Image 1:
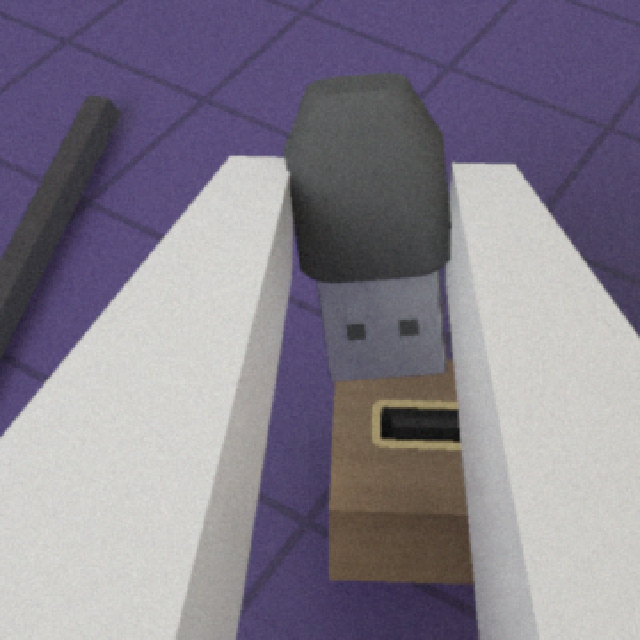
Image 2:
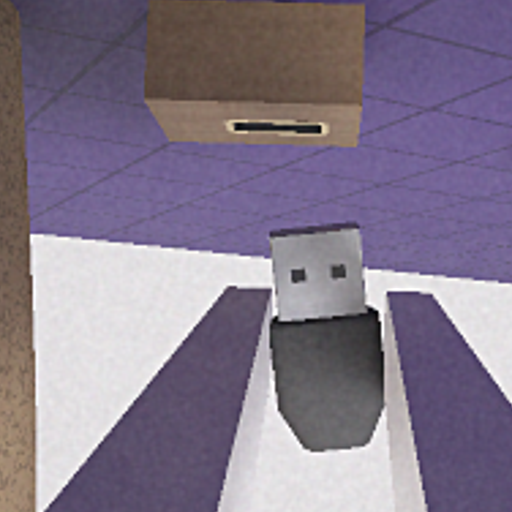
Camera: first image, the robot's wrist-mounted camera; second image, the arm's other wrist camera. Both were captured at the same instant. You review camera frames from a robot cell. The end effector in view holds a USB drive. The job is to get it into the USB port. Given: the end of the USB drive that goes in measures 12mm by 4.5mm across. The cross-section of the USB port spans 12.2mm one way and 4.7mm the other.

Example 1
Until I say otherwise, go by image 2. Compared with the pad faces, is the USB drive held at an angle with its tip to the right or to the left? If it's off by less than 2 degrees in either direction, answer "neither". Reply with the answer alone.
left
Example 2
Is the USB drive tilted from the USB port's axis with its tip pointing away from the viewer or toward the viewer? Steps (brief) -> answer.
If it were straight, the USB drive would be seen about 81° from end-on
It's seen about 100° from end-on
Its back end leans 100 - 81 = 19° away from the viewer, so its tip points toward the viewer
So: toward
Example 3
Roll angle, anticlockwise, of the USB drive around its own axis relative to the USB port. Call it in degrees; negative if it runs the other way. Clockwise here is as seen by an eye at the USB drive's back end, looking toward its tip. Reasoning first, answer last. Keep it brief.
Across its tip, its midline runs from (269, 233) to (358, 223)
Matched to the USB port, that would run from (269, 233) to (358, 223)
So it's rolled about 0°
So: 0
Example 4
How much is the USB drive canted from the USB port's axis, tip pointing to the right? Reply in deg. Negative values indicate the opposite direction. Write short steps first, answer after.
Tip at (313, 228)
30 mm back along its center line: (336, 437)
If it were straight, that would be at (306, 455)
The difference has a component of 31.5 px to the right
At about 7.36 px/mm, that's 31.5 / 7.36 = 4.3 mm
Its back end leans asin(4.3 / 30) = 8° that way, so its tip points to the left
So: -8
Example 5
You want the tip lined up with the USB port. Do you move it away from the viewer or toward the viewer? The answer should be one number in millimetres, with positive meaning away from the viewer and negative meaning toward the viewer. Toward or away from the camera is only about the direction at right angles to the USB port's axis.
4.8
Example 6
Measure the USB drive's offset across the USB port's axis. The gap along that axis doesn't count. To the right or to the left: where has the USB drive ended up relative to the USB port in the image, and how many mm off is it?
To the right, 5.4 mm
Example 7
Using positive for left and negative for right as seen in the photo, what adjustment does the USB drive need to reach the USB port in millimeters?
+5.4 mm
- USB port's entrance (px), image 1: (435, 424)
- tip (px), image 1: (388, 368)
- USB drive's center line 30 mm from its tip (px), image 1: (357, 91)
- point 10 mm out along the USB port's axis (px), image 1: (439, 366)
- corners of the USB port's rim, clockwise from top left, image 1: (381, 406), (488, 410), (490, 443), (380, 440)
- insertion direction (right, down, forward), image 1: [-0.02, 0.75, 0.67]
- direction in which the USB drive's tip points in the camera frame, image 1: [0.10, 0.92, 0.37]
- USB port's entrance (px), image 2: (277, 127)
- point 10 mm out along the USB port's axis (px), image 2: (274, 198)
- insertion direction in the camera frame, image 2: [0.03, -1.00, 0.09]
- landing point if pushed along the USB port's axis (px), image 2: (317, 119)
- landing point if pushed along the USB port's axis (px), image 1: (384, 456)
